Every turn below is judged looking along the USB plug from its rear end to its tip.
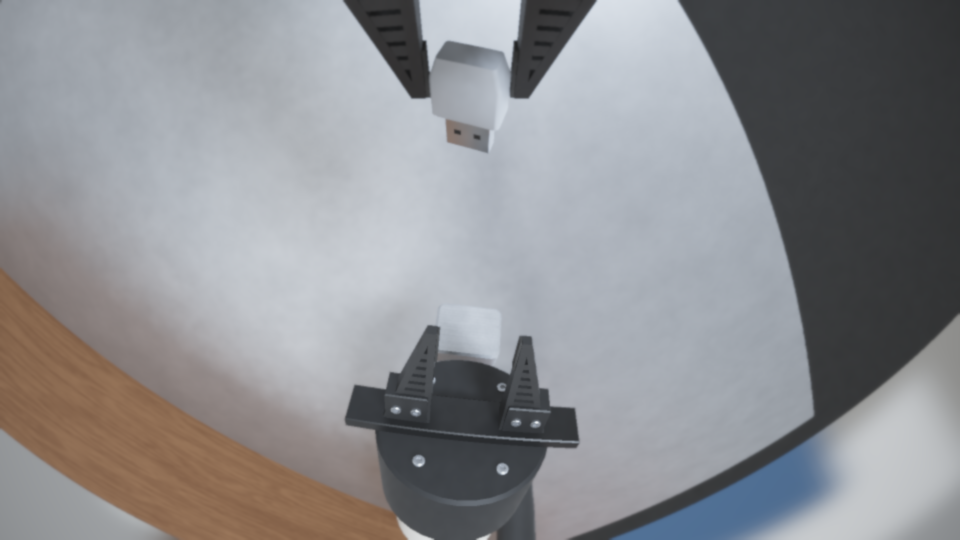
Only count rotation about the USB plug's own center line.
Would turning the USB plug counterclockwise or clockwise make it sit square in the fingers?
Counterclockwise
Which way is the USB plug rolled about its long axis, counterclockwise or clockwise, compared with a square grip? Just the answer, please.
Clockwise
